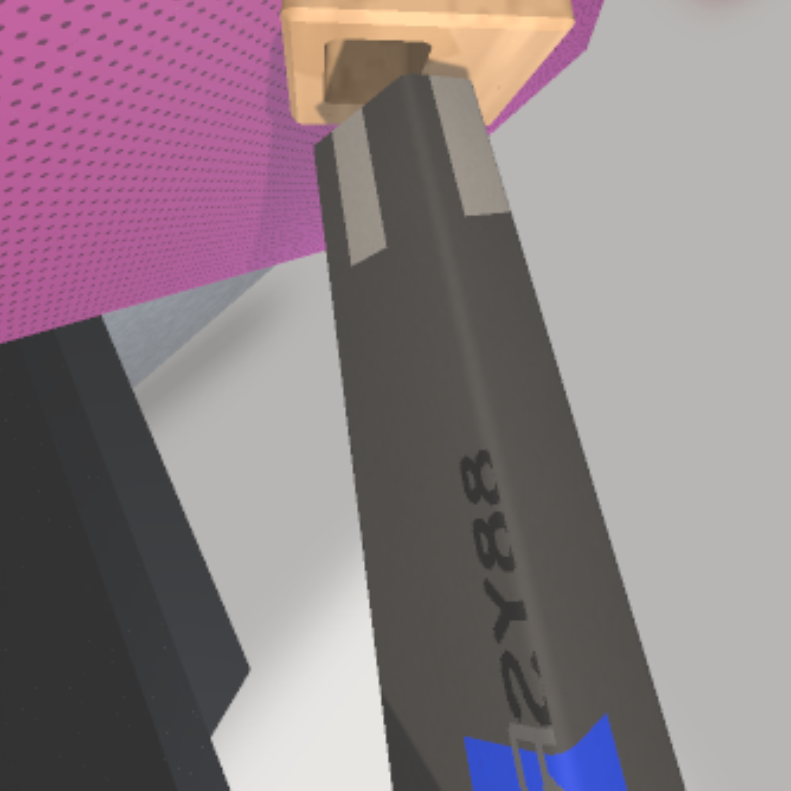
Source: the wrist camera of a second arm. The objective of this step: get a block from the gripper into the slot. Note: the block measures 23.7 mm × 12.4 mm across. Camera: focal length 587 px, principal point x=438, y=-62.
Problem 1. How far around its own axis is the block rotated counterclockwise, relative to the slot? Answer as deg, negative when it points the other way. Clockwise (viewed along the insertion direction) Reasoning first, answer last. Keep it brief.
Across its tip, its midline runs from x=352, y=114 to x=424, y=117
Matched to the slot, that would run from x=345, y=123 to x=432, y=108
So it's rolled about 29° clockwise
Answer: -29
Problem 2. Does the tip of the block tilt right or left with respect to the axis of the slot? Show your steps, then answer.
Tip at x=390, y=115
50 mm back along its center line: x=499, y=645
If it were straight, that would be at x=389, y=657
The difference has a component of 108.3 px right
At about 10.98 px/mm, that's 108.3 / 10.98 = 9.9 mm
Its back end leans asin(9.9 / 50) = 11° that way, so its tip points left
Answer: Left
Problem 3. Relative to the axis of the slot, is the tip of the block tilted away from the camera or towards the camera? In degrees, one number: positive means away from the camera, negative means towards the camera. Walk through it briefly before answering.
If it were straight, the block would be seen about 73° from end-on
It's seen about 70° from end-on
Its back end leans 73 - 70 = 3° towards the camera, so its tip points away from the camera
Answer: 3
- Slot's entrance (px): x=372, y=76
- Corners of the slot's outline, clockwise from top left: x=325, y=38, x=434, y=41, x=408, y=105, x=322, y=104
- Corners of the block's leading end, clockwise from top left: x=309, y=149, x=404, y=72, x=476, y=79, x=379, y=149
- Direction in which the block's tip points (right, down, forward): [-0.24, -0.78, 0.58]
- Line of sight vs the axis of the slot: 69°
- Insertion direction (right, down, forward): [-0.04, -0.83, 0.55]
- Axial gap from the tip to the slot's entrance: 5.0 mm
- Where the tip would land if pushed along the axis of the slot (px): x=390, y=81
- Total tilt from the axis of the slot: 12°
